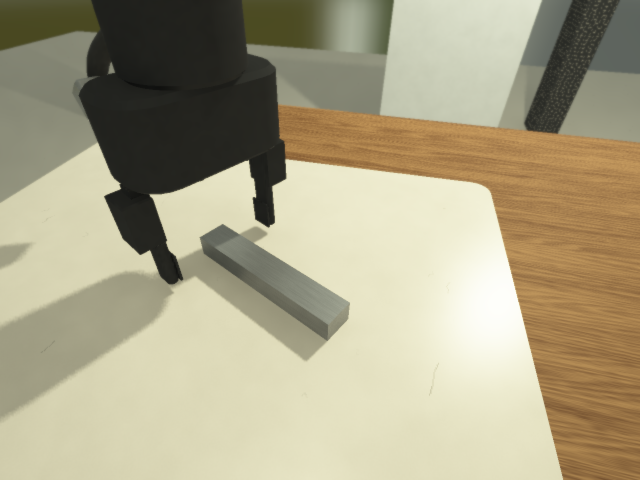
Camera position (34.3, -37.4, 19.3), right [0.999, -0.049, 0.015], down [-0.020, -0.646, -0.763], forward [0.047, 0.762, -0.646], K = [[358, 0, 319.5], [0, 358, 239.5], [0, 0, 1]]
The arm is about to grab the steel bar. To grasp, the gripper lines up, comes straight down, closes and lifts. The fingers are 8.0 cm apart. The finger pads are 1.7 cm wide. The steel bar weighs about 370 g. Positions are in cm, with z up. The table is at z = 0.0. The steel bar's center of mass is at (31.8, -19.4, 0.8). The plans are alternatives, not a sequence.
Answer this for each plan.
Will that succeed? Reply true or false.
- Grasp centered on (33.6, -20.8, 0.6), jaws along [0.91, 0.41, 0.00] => true
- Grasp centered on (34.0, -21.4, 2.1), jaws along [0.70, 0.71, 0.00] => false
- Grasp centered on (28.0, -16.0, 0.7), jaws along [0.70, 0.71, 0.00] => true
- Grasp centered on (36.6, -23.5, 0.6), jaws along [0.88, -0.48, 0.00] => false
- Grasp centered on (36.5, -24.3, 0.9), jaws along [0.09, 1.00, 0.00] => false
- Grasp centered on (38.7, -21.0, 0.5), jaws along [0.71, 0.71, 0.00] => false
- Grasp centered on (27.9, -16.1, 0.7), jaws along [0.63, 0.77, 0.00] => true
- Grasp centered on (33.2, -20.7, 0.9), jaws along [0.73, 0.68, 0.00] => true
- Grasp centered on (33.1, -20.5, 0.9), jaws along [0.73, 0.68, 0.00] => true
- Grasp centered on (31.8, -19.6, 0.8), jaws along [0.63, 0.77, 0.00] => true
